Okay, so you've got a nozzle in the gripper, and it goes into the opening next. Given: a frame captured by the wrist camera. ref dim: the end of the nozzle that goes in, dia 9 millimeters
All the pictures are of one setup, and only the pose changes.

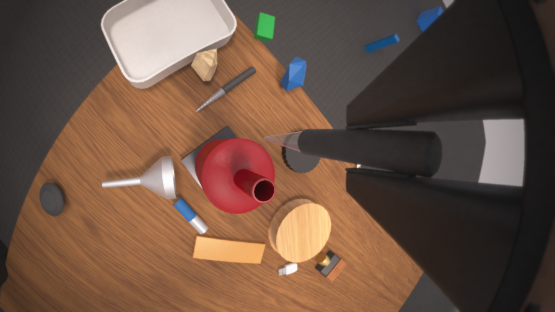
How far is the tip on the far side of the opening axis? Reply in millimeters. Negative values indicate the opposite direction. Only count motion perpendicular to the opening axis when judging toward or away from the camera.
-9.5

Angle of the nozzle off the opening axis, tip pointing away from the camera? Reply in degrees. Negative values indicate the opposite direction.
-1
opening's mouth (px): (264, 190)
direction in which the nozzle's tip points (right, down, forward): [-0.45, -0.11, 0.89]

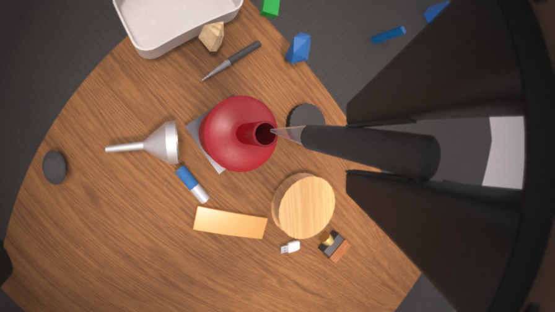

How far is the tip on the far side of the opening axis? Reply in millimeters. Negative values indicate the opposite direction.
+1.7

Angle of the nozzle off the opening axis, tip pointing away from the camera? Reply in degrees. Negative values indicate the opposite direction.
+1
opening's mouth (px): (265, 133)
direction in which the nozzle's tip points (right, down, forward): [-0.39, -0.16, 0.90]

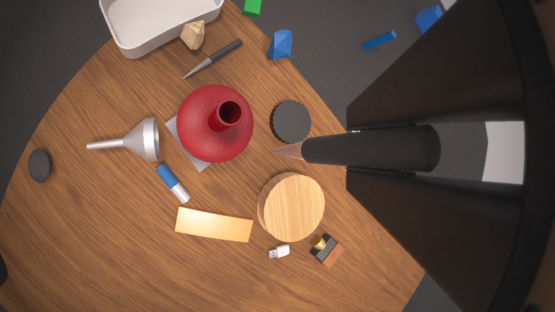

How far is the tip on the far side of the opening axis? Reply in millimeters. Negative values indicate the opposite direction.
+18.1

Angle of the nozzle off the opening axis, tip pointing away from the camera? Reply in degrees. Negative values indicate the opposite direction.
+2
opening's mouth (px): (230, 112)
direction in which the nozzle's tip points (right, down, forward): [-0.38, -0.01, 0.92]

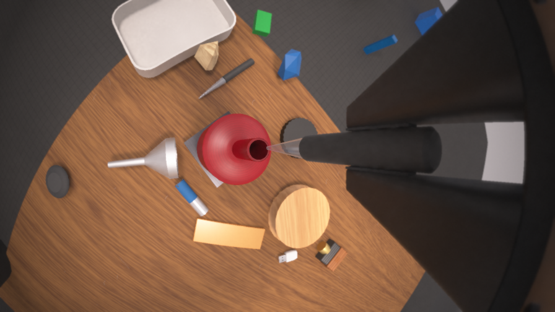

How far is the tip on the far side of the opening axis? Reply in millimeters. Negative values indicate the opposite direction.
-1.0

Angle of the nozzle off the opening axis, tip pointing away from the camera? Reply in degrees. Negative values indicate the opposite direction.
0
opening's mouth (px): (258, 149)
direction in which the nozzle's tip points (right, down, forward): [-0.42, -0.04, 0.90]

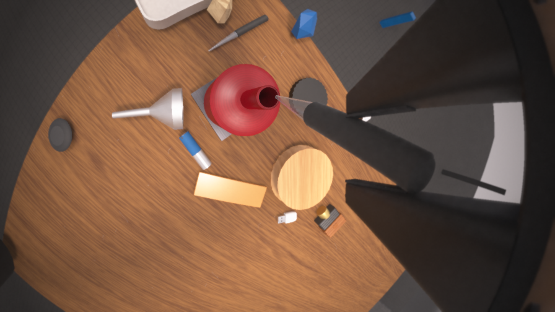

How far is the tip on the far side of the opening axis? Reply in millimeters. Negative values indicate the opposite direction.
-0.9

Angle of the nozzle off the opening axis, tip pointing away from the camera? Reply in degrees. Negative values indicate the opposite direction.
+4
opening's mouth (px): (268, 97)
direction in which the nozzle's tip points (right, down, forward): [-0.35, -0.40, 0.84]

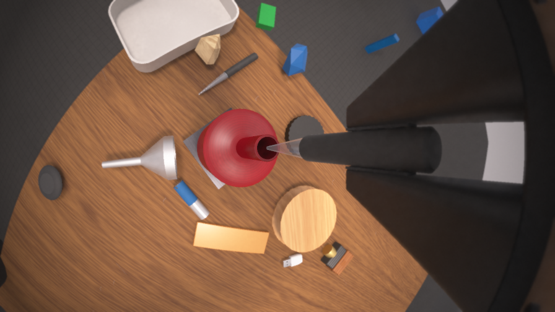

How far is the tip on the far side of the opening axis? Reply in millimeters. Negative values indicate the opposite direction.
0.0

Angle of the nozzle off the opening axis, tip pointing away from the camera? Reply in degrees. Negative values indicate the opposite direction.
0
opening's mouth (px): (267, 148)
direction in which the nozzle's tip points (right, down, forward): [-0.42, -0.04, 0.90]
